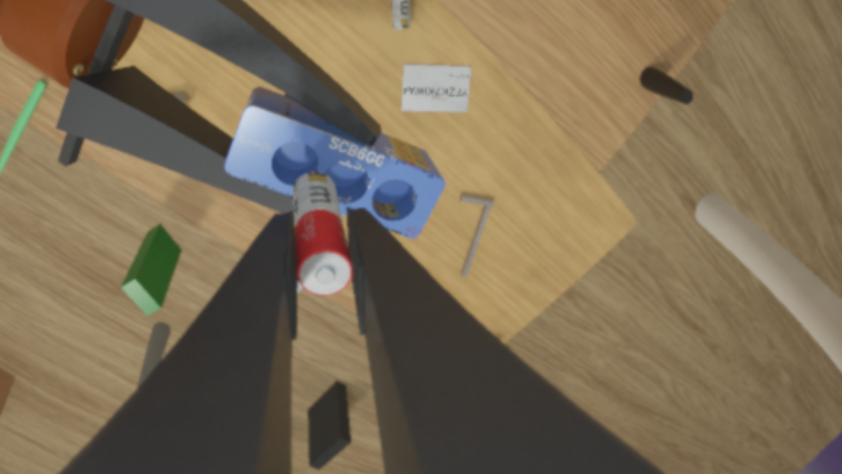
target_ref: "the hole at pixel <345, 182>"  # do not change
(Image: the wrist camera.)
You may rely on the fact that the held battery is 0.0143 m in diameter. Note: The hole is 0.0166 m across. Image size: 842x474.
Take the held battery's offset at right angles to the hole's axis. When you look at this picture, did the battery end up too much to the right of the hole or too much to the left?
left

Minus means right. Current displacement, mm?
11.1 mm

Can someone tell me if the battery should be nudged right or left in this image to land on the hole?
It should be nudged right.

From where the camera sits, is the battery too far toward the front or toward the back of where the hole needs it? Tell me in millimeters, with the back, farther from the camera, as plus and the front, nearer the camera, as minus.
-2.4 mm

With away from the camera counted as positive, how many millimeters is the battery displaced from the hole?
-2.4 mm

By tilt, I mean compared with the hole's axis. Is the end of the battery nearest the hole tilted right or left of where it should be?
left

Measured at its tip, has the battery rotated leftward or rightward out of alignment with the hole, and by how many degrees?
Leftward, 2°

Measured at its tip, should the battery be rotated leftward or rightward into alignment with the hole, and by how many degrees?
Rightward, 2°

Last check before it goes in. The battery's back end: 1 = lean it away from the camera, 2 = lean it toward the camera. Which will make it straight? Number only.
2

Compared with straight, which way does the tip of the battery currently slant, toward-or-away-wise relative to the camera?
Toward the camera

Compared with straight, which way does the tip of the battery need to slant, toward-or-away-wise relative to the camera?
Away from the camera
